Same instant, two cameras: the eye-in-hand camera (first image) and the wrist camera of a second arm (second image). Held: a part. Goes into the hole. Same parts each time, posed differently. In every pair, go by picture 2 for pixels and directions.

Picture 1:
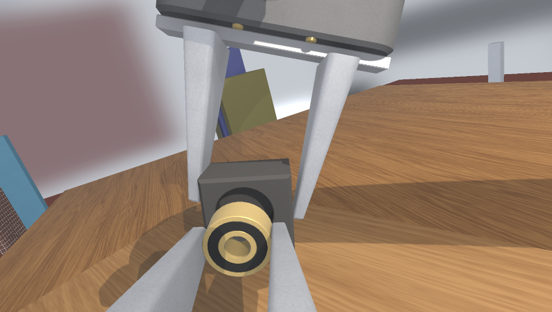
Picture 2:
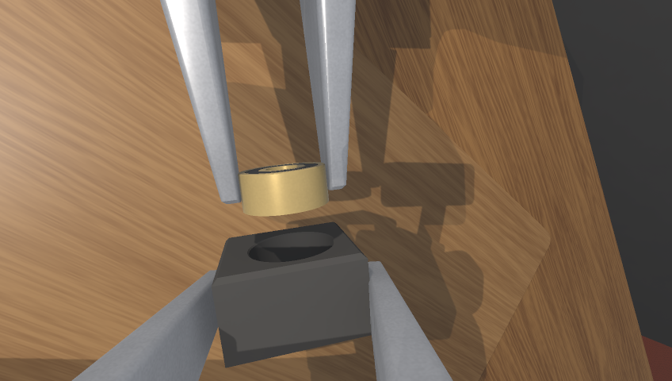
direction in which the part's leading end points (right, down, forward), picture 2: [0.10, 0.98, 0.17]

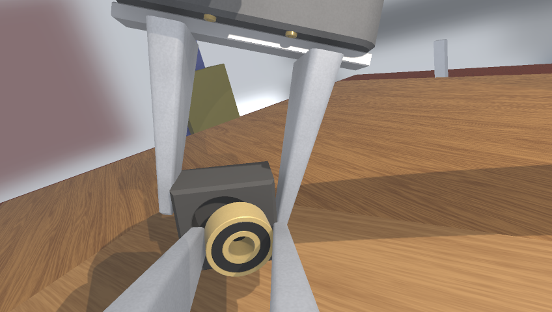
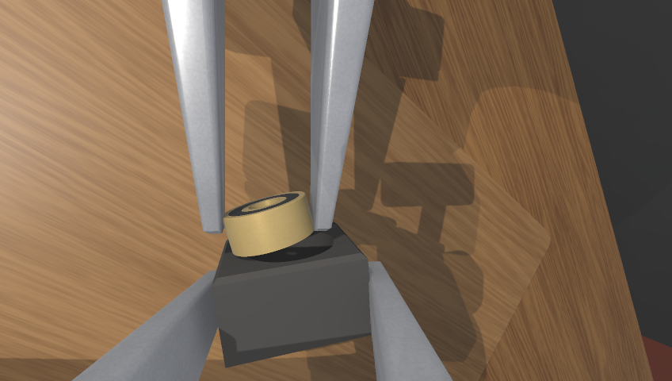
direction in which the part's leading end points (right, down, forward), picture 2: [0.24, 0.95, 0.18]
